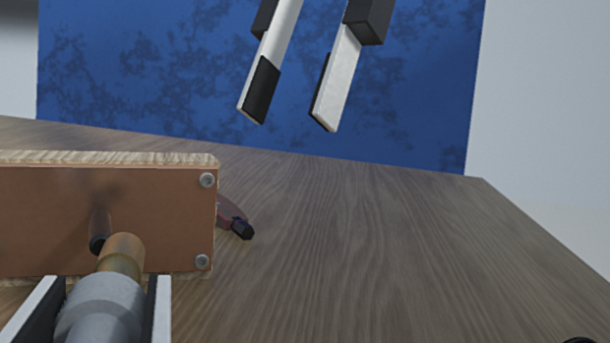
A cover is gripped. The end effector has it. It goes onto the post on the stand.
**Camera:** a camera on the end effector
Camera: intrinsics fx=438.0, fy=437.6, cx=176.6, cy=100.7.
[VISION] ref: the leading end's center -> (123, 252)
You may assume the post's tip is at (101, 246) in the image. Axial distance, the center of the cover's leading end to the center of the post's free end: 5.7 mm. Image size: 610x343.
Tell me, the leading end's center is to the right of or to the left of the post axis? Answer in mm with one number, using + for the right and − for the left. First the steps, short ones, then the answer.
Leading end at (123, 252), post at (101, 246)
Gap along the axis ≈ 5.7 mm
Pushed straight on, it lands at (122, 245)
Its miss has a component of 21.2 px to the right
Scale that way ≈ 2.81 px/mm
Offset = 21.2 / 2.81 = 7.5 mm
Final answer: 7.5

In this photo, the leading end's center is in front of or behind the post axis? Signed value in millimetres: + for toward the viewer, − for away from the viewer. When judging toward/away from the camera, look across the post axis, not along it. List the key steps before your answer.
Leading end at (123, 252), post at (101, 246)
Gap along the axis ≈ 5.7 mm
Pushed straight on, it lands at (122, 245)
Its miss has a component of 2.3 px away from the viewer
Scale that way ≈ 2.63 px/mm
Offset = 2.3 / 2.63 = 0.9 mm
Final answer: -0.9

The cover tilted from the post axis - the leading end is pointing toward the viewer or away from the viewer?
Away

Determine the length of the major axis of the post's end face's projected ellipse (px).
17 px

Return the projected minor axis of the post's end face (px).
16 px

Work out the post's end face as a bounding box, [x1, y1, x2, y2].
[92, 238, 109, 254]

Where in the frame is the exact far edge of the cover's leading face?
(125, 273)

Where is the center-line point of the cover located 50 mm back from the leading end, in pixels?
(100, 338)

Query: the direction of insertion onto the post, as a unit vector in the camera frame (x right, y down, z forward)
[-0.19, -0.10, 0.98]

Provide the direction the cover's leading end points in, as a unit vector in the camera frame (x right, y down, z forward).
[-0.01, -0.06, 1.00]
